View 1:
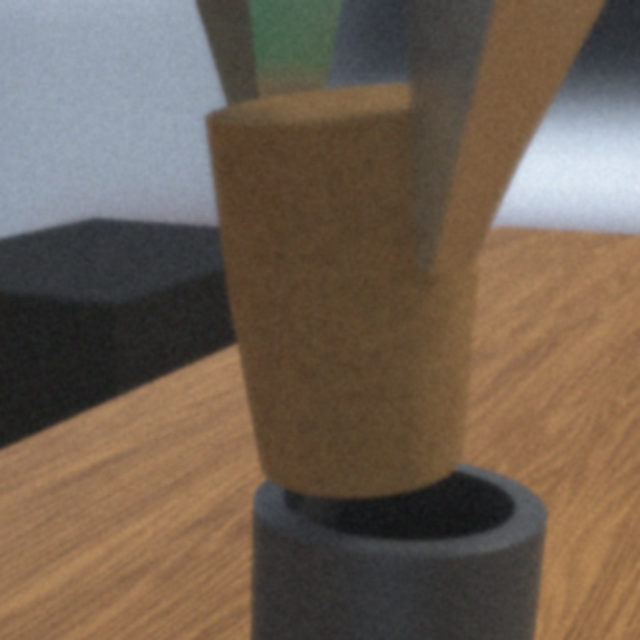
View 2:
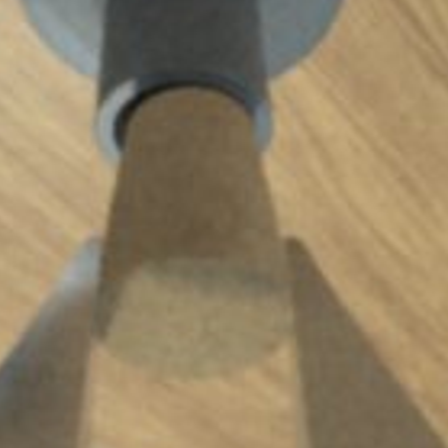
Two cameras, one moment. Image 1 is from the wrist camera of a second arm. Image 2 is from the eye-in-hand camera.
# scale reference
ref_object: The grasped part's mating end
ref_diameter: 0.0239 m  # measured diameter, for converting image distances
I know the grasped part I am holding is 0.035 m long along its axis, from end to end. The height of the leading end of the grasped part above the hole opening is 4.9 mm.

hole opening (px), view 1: (397, 498)
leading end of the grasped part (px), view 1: (360, 457)
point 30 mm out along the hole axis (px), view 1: (415, 207)
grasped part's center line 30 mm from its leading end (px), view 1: (344, 160)
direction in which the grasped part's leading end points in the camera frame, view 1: [0.11, 0.91, 0.40]
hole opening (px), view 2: (183, 133)
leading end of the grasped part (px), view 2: (190, 137)
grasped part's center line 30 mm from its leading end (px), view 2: (193, 289)
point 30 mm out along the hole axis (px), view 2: (185, 289)
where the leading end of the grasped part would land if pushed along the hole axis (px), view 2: (190, 115)
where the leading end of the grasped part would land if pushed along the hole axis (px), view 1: (358, 501)

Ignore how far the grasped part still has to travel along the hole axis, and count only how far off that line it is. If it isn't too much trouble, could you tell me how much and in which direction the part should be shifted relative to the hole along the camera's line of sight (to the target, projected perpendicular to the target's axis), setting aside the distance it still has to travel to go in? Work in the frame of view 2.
4.2 mm away from the camera

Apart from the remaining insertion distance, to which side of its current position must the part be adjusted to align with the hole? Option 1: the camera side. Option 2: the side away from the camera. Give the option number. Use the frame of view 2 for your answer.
2

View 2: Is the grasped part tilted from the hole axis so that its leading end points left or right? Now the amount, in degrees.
0°

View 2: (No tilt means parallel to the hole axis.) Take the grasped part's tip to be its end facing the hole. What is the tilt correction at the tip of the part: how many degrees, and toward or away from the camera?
7° toward the camera
